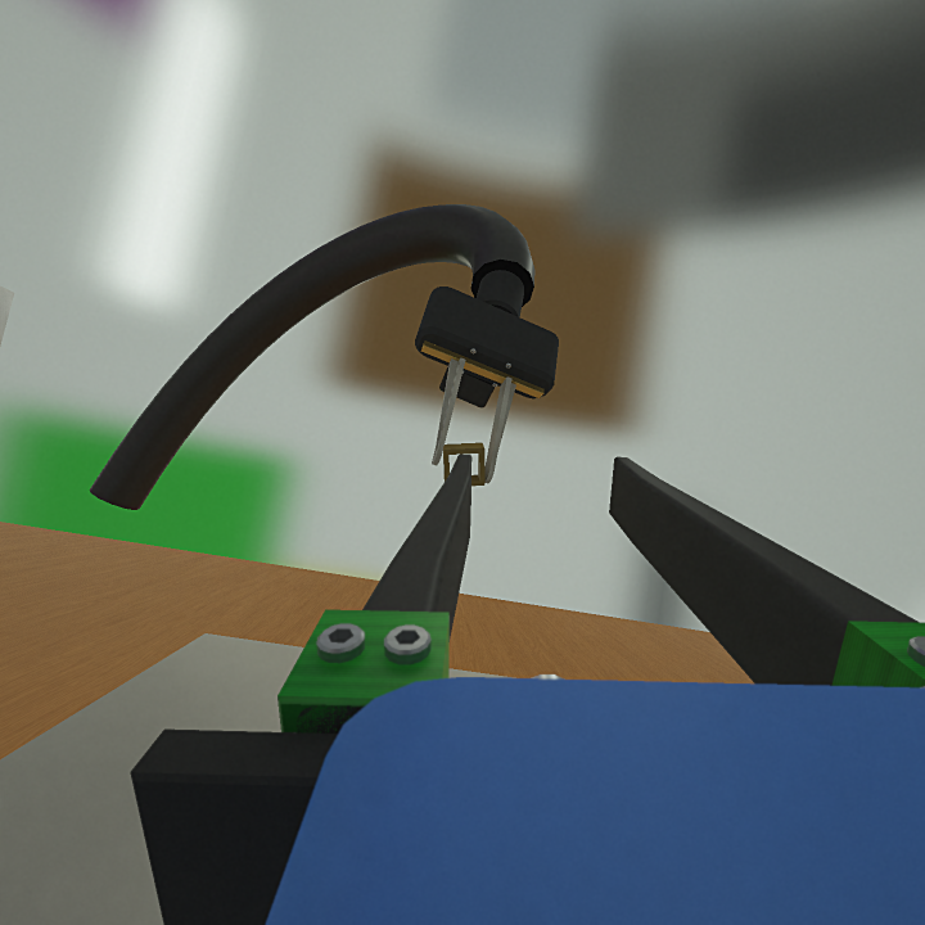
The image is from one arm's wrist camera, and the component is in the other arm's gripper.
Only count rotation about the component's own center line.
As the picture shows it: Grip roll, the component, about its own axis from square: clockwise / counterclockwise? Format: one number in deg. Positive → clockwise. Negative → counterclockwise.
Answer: -24

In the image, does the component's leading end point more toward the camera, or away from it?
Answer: Toward

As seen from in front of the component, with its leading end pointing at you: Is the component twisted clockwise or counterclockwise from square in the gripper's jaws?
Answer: Counterclockwise
